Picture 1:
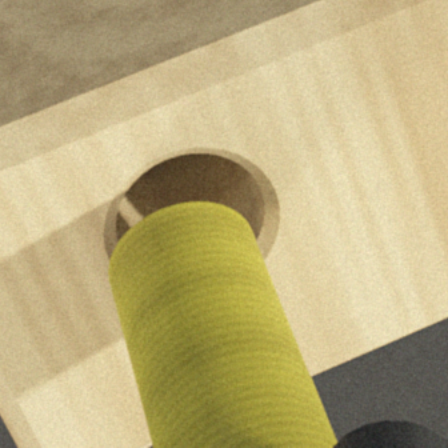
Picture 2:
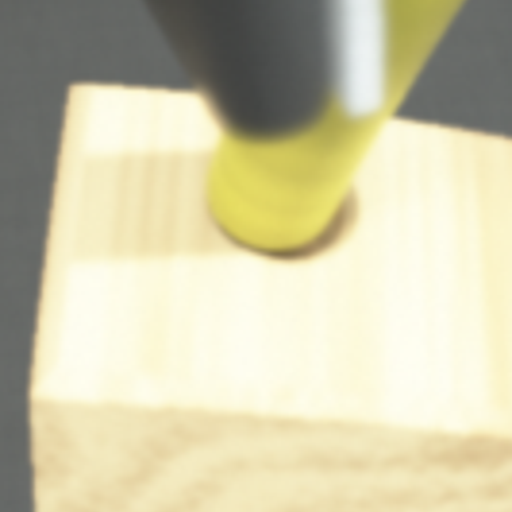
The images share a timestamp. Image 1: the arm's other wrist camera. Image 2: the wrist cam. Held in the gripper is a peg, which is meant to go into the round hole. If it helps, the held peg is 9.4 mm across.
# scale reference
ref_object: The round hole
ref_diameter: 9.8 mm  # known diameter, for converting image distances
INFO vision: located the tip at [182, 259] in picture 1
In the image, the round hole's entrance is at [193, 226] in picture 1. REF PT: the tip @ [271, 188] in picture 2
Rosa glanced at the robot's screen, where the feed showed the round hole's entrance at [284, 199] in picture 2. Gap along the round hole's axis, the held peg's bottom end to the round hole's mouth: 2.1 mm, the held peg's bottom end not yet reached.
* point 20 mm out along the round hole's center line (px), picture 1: [254, 432]
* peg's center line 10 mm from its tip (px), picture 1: [222, 378]
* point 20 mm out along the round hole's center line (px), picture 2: [346, 15]
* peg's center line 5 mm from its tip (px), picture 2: [284, 158]
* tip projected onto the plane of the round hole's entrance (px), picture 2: [266, 204]
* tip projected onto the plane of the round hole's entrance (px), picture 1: [177, 241]

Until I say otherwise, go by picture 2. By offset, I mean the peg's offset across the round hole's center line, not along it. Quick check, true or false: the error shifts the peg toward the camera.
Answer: True

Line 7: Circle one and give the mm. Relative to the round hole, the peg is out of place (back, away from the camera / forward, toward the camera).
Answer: Forward, toward the camera, 0.9 mm

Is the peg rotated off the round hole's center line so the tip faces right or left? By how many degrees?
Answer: left, 3 deg

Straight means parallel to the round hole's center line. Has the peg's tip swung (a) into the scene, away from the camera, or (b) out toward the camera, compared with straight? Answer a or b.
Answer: a

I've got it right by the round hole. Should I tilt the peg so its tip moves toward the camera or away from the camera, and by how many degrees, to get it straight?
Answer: Tip toward the camera, 11°

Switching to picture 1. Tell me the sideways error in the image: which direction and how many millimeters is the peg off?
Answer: Left, 1.2 mm

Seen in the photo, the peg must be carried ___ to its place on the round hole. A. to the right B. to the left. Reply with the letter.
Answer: A
